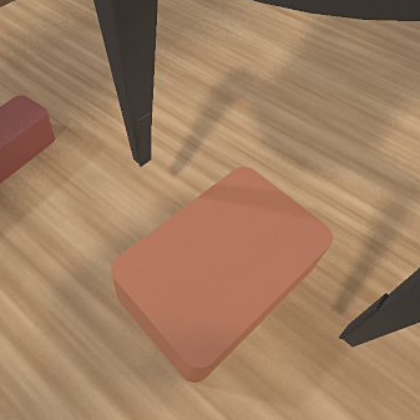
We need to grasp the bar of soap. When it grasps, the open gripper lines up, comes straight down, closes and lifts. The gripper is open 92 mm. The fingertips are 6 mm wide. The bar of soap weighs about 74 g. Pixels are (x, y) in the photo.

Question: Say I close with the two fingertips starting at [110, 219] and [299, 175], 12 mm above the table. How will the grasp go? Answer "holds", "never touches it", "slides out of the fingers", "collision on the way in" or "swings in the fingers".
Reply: slides out of the fingers
